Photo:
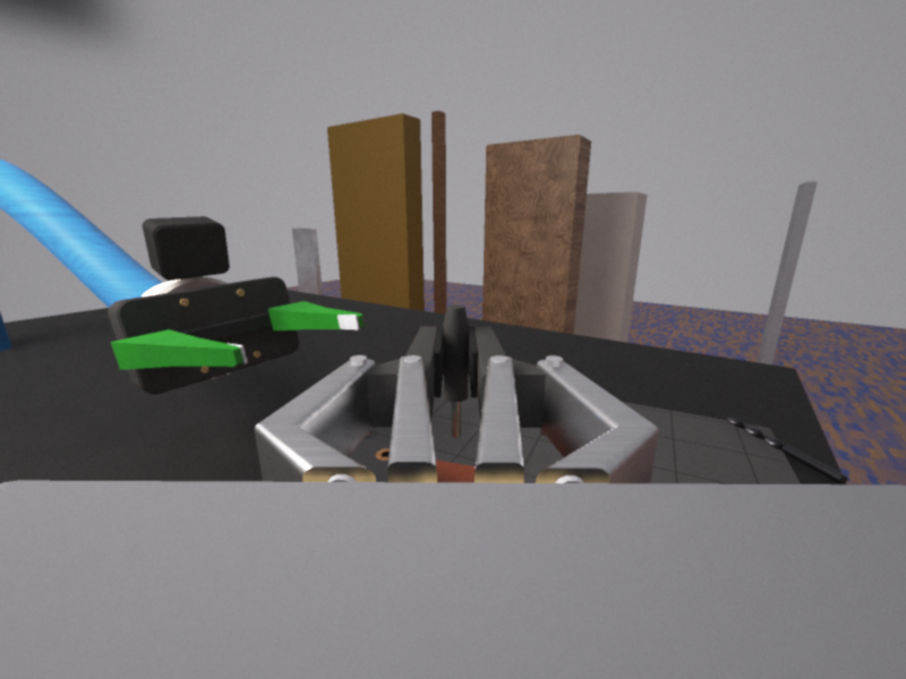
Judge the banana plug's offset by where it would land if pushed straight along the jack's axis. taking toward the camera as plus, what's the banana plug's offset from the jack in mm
-2.0 mm
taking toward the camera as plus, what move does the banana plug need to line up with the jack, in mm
+2.0 mm
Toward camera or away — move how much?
2.0 mm toward the camera.
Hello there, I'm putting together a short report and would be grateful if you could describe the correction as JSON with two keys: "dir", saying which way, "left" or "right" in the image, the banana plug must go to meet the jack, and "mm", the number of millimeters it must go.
{"dir": "left", "mm": 28.9}
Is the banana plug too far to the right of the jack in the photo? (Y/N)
Y
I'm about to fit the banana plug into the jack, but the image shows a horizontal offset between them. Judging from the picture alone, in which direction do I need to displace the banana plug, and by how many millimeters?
Left, 28.9 mm.
